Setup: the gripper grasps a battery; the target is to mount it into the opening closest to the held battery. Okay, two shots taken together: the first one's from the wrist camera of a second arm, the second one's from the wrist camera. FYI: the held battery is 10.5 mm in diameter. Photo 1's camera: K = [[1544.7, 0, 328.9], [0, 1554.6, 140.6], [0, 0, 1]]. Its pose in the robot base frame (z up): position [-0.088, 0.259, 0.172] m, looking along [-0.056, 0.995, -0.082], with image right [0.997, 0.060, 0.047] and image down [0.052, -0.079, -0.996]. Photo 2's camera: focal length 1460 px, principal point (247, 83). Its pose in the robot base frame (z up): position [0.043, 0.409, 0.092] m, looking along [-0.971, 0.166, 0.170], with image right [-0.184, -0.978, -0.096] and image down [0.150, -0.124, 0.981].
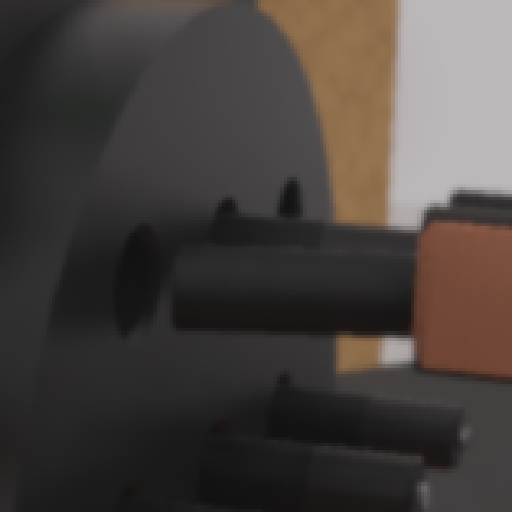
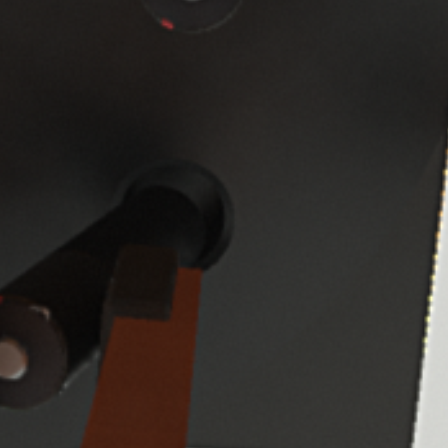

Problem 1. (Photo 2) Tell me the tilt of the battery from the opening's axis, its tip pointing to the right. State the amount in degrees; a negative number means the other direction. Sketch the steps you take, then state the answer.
Tip at (162, 229)
30 mm back along its center line: (69, 306)
If it were straight, that would be at (151, 314)
The difference has a component of 82.7 px to the left
At about 10.46 px/mm, that's 82.7 / 10.46 = 7.9 mm
Its back end leans asin(7.9 / 30) = 15° that way, so its tip points to the right
Answer: 15
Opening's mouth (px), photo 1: (138, 284)
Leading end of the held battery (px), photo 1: (174, 287)
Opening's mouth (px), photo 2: (171, 219)
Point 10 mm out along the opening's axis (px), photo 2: (169, 243)
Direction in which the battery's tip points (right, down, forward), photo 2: [0.24, -0.15, 0.96]
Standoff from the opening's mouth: 4.4 mm
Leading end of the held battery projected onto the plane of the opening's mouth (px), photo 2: (164, 219)
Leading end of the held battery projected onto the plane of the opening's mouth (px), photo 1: (141, 283)
